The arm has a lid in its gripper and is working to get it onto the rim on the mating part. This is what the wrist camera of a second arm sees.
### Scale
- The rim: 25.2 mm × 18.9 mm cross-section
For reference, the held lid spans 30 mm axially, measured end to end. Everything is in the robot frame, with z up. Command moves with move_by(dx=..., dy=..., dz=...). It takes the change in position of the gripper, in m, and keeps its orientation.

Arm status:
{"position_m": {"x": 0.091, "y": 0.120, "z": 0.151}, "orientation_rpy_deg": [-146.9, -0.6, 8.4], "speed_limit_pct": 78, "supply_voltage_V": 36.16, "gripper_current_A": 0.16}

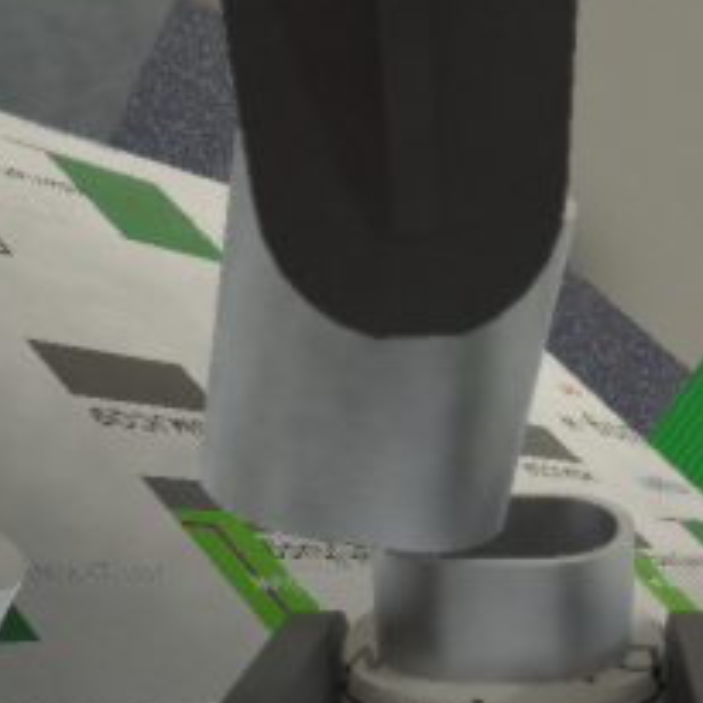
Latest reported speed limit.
78%
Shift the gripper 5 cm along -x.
move_by(dx=-0.050, dy=0.000, dz=0.000)
